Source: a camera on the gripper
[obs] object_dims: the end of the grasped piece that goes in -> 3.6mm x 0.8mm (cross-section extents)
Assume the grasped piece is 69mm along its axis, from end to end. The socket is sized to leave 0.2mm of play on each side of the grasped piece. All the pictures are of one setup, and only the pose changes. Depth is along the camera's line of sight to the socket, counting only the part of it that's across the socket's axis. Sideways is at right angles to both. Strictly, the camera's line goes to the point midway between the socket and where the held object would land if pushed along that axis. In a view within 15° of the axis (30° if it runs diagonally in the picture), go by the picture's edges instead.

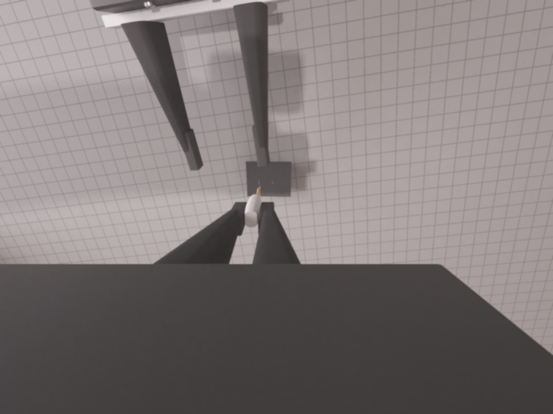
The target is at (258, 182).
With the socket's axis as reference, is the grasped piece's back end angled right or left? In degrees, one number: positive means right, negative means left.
1
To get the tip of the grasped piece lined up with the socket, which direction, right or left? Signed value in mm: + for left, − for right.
2.5
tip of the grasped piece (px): (259, 188)
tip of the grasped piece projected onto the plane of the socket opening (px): (262, 183)

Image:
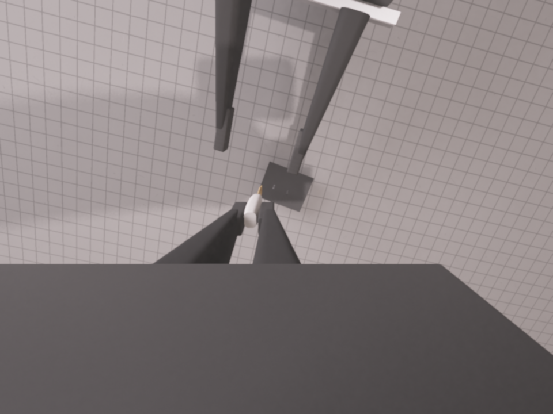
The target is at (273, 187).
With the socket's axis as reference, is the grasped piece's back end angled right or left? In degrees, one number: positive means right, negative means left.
-1
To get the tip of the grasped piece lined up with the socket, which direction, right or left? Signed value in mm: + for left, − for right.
-9.2
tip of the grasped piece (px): (261, 187)
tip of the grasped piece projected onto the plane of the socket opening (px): (262, 186)

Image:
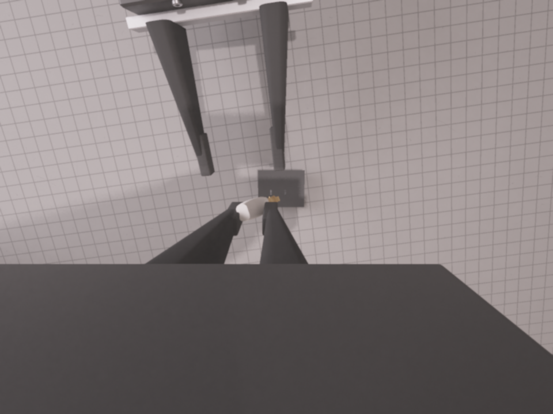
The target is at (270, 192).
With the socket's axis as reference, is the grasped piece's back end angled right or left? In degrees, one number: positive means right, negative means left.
-16
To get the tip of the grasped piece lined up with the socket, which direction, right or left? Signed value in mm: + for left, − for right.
6.3
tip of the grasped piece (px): (278, 198)
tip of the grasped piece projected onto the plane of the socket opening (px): (278, 196)

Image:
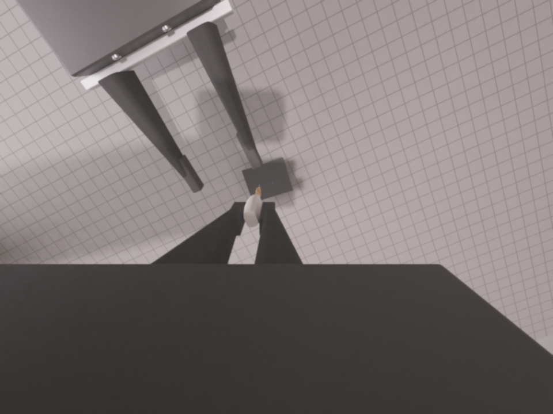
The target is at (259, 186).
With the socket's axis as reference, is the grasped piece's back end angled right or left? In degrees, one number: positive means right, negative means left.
0
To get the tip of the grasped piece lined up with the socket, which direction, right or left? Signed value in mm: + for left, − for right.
1.7
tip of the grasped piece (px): (259, 188)
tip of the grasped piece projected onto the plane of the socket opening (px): (261, 182)

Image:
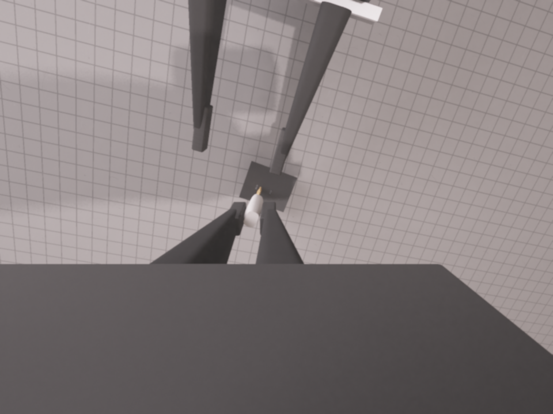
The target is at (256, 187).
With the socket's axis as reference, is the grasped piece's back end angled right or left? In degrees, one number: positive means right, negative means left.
-3
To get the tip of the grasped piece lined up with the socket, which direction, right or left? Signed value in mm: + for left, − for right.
2.5
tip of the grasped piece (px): (259, 188)
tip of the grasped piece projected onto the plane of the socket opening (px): (259, 188)

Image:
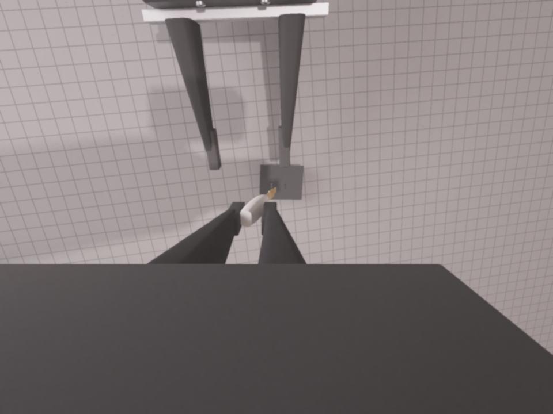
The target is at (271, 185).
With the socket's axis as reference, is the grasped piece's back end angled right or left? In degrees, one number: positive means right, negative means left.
-19
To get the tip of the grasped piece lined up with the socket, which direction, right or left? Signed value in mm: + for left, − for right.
0.7
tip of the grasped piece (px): (275, 189)
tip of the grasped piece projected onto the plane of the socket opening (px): (272, 184)

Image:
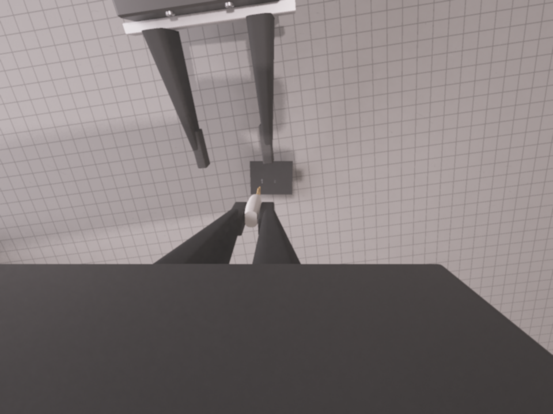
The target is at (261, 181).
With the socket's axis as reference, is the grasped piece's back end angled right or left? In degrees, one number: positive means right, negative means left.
0
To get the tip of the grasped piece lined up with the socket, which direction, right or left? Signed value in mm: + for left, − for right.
0.0
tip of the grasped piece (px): (259, 188)
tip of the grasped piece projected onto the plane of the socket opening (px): (261, 181)

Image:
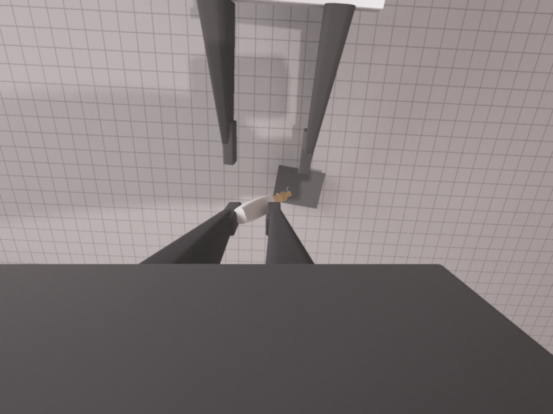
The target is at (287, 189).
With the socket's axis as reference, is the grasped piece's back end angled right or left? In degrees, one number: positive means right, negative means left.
-24
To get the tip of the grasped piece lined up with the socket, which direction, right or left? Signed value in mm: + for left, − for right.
1.7
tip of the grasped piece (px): (290, 193)
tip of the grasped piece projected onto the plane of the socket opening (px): (289, 189)
